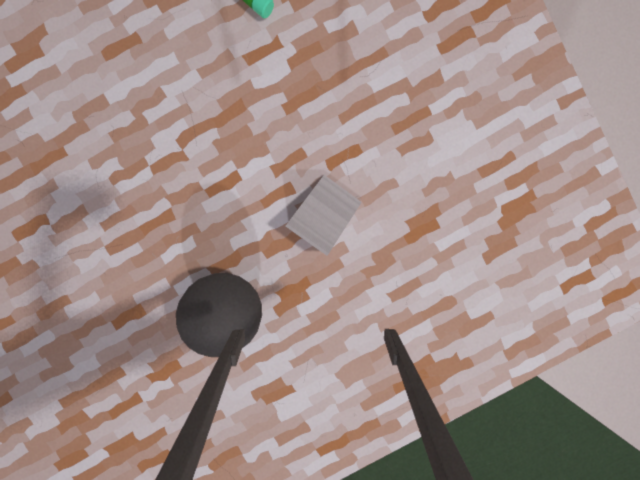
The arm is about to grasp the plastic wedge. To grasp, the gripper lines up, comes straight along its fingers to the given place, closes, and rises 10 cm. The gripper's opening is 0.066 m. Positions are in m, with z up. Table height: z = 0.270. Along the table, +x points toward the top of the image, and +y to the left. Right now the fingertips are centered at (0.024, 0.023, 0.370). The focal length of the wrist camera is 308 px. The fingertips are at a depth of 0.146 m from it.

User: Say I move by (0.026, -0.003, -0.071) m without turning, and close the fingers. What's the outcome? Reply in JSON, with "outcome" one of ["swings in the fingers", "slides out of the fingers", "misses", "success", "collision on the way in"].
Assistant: {"outcome": "misses"}
